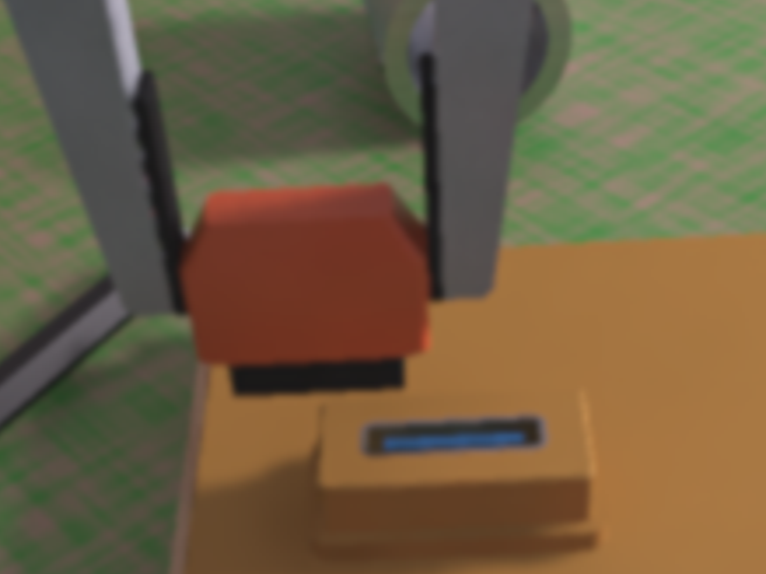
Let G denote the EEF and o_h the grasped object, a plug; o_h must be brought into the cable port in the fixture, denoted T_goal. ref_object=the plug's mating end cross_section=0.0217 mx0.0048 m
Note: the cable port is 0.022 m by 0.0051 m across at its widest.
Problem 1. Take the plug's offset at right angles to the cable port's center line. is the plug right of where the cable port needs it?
no
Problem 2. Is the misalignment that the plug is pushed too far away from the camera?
Yes
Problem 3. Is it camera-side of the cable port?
No.
